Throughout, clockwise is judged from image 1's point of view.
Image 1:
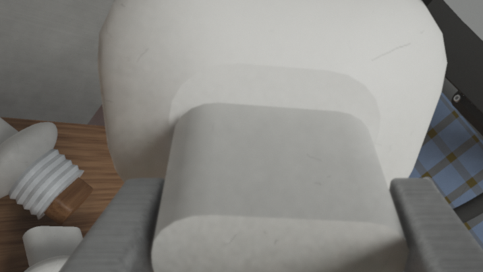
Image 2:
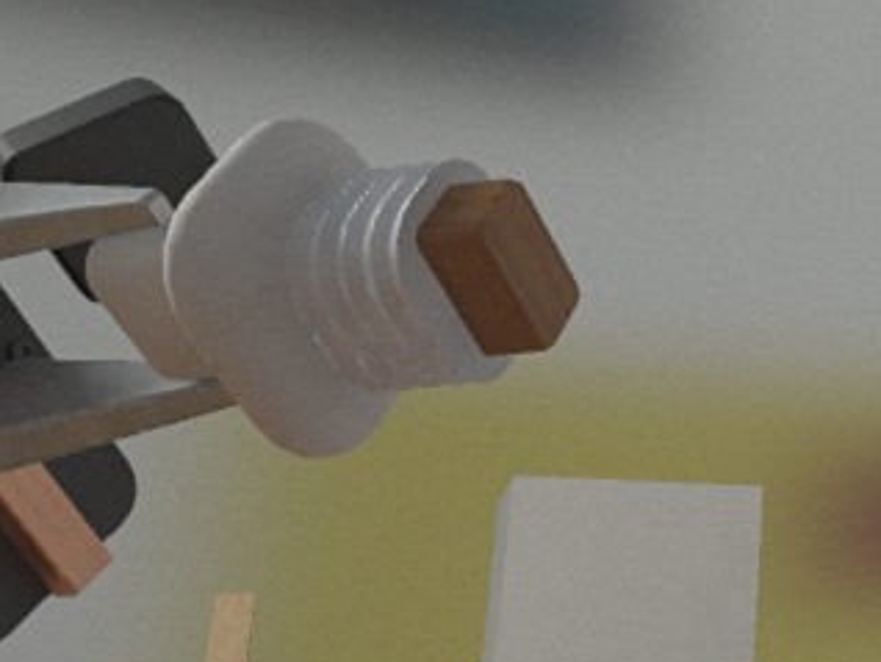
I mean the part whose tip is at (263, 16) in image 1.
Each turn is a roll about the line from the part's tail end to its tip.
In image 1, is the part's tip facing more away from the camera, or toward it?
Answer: Away

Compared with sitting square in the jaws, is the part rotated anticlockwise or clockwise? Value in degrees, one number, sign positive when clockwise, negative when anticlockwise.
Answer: 7

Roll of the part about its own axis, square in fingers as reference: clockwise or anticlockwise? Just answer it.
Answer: Clockwise
